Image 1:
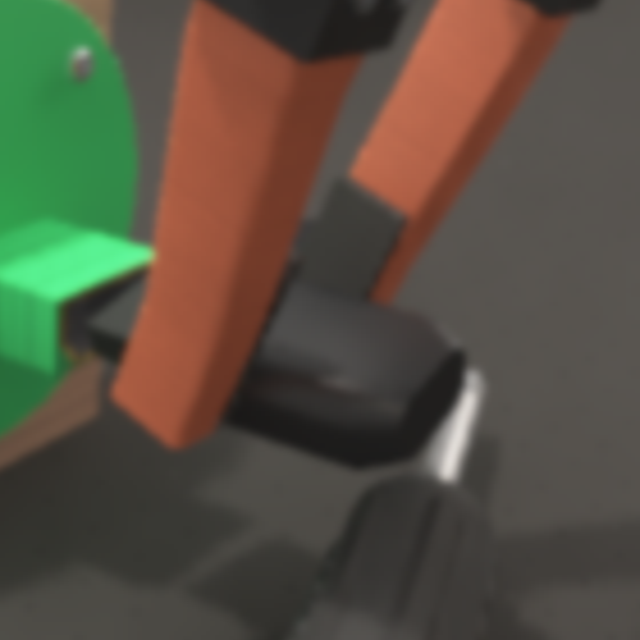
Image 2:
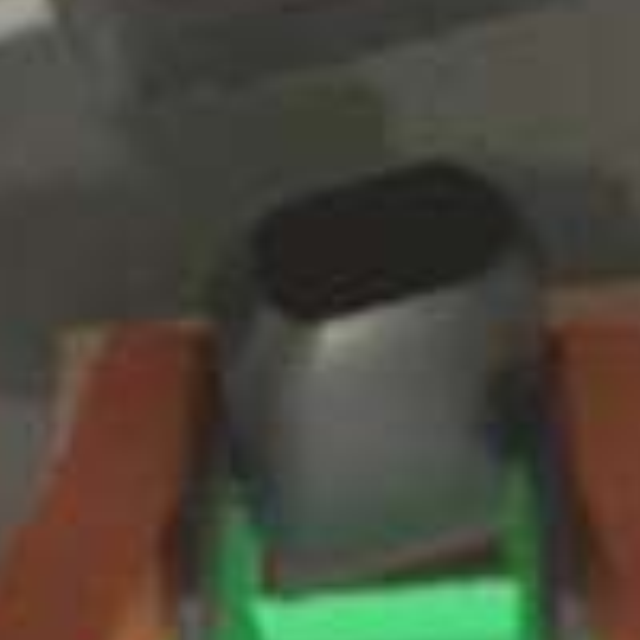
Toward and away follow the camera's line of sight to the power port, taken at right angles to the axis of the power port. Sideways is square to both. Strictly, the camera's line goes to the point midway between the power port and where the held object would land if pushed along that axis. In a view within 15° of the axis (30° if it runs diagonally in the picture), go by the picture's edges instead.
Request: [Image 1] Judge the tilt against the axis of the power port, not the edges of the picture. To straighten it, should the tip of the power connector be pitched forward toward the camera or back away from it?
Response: The tip should be pitched forward toward the camera.
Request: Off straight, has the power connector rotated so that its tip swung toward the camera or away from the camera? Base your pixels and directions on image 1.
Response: Away from the camera
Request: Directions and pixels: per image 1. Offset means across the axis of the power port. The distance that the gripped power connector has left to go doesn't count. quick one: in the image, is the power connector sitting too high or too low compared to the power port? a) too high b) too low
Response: a
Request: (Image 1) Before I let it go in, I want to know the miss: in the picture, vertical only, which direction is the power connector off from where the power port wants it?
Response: Up
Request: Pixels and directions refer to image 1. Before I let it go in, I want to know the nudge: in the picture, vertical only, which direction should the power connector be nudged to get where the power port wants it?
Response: Down
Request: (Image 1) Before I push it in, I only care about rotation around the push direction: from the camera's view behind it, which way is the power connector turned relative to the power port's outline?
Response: Counterclockwise
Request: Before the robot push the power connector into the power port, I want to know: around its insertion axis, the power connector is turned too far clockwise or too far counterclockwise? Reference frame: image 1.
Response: Too far counterclockwise
